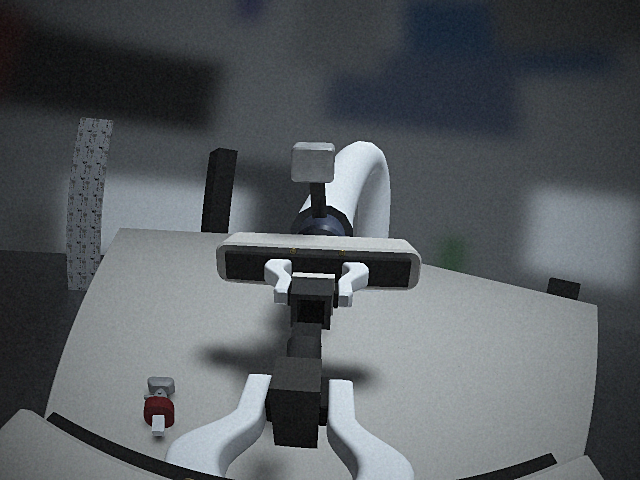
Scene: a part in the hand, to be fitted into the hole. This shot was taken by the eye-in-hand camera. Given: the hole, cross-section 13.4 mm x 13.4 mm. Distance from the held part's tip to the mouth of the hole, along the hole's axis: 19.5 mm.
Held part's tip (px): (307, 333)
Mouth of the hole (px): (310, 312)
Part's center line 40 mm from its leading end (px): (298, 400)
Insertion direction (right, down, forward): [0.04, -0.25, 0.97]
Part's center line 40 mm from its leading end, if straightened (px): (298, 400)
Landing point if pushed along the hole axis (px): (310, 312)
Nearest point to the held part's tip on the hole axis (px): (307, 333)

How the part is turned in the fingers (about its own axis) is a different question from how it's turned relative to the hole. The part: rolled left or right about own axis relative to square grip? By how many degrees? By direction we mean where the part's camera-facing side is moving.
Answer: 0.0°

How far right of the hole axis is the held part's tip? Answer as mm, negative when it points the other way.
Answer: 0.0
